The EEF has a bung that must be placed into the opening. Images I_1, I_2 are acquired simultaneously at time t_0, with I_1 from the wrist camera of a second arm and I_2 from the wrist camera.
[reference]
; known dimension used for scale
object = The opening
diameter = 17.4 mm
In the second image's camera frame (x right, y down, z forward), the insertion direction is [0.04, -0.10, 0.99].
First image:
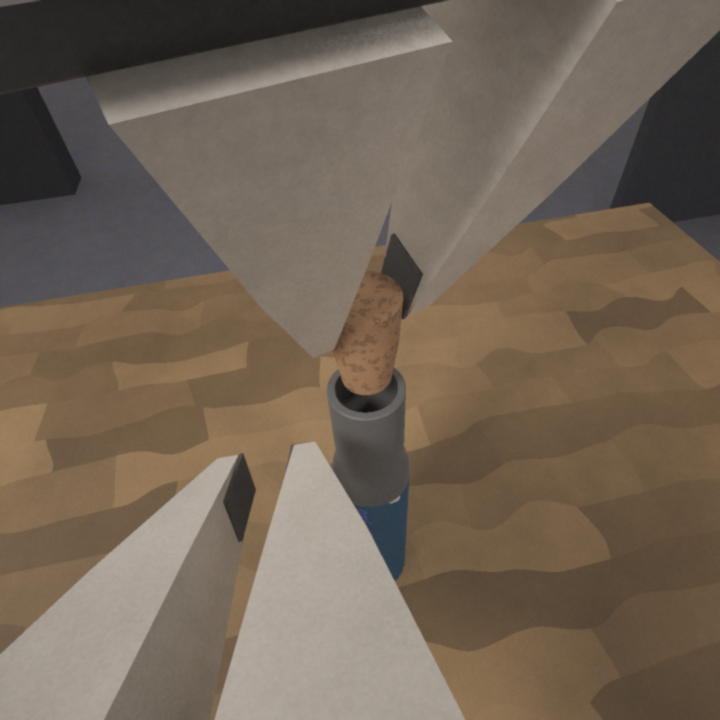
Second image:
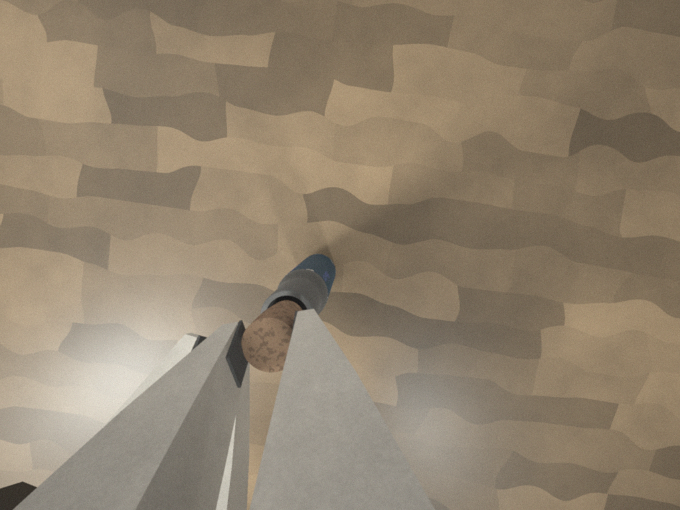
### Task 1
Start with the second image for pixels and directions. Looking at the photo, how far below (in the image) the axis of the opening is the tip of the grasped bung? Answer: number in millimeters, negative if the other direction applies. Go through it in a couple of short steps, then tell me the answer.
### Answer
Leading end at x=286, y=317, opening at x=287, y=316
Gap along the axis ≈ 3.8 mm
Pushed straight in, it lands at x=288, y=314
Its miss has a component of 2.4 px up in the image
Scale that way ≈ 2.47 px/mm
Offset = 2.4 / 2.47 = 1.0 mm
=> -1.0

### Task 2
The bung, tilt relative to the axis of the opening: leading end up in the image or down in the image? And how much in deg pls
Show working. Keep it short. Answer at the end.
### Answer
Leading end at x=286, y=317
20 mm back along its center line: x=275, y=336
If it were straight, that would be at x=275, y=333
The difference has a component of 2.8 px down in the image
At about 2.92 px/mm, that's 2.8 / 2.92 = 1.0 mm
Its tail end leans asin(1.0 / 20) = 3° that way, so its leading end points up in the image
=> up, 3 degrees

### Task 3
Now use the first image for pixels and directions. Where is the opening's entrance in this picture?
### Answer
x=366, y=387

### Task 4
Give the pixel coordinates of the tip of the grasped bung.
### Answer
x=366, y=374

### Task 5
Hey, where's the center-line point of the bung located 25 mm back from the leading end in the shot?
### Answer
x=363, y=306

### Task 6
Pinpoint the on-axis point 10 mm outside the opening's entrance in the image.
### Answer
x=364, y=362

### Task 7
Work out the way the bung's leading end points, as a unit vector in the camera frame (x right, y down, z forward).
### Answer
[0.04, 0.63, 0.78]

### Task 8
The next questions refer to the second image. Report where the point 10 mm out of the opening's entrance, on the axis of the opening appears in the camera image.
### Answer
x=282, y=324

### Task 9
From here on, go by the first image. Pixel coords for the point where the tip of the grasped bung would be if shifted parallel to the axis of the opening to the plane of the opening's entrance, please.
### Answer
x=367, y=384
